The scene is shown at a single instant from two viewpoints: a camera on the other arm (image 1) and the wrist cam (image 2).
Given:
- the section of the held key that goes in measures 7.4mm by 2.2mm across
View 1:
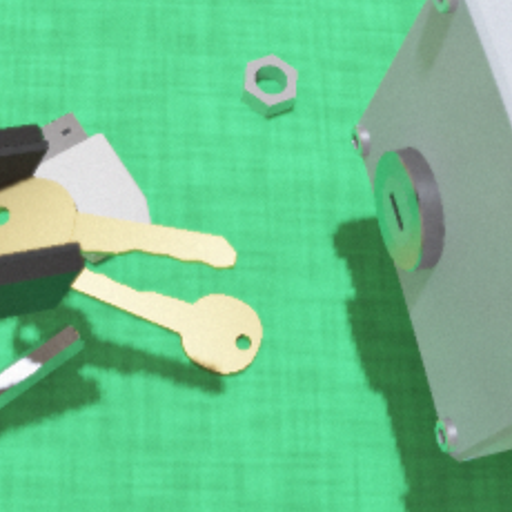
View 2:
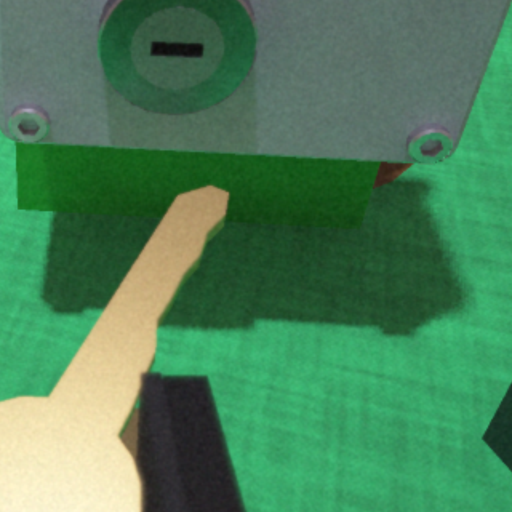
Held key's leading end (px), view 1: [235, 261]
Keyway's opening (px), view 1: [396, 211]
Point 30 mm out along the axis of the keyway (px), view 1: [246, 239]
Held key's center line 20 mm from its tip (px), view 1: [129, 241]
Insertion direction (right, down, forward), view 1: [0.98, -0.19, 0.08]
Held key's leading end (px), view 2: [218, 195]
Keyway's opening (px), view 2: [177, 49]
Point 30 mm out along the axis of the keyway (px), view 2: [185, 175]
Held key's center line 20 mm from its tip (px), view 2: [136, 331]
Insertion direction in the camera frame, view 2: [0.08, -0.61, 0.79]
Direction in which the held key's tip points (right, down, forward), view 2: [0.52, -0.68, 0.53]
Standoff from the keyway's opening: 0.0331 m
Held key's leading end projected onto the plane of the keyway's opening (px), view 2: [202, 51]
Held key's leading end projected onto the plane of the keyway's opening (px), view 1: [402, 229]
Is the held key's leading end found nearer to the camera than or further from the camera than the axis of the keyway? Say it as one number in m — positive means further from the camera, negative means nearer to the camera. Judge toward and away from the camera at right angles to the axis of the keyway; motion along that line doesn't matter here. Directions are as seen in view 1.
-0.0010
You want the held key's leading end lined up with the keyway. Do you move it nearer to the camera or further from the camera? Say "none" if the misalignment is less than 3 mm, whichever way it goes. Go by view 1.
none
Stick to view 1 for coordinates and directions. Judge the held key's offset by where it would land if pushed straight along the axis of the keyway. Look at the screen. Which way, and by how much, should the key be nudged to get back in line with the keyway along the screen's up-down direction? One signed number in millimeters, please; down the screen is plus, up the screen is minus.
-3.6 mm
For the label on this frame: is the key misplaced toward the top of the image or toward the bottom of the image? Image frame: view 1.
Bottom
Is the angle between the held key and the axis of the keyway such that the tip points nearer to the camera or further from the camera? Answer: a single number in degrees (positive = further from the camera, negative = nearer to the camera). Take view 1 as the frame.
-21
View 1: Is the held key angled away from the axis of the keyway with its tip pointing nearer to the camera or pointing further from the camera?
Nearer
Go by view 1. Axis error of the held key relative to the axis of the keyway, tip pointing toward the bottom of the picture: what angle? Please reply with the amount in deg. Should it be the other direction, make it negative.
21
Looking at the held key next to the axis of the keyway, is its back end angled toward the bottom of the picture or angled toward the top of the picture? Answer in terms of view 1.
Up
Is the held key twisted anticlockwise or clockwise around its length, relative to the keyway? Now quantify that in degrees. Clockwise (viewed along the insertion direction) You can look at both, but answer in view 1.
0°
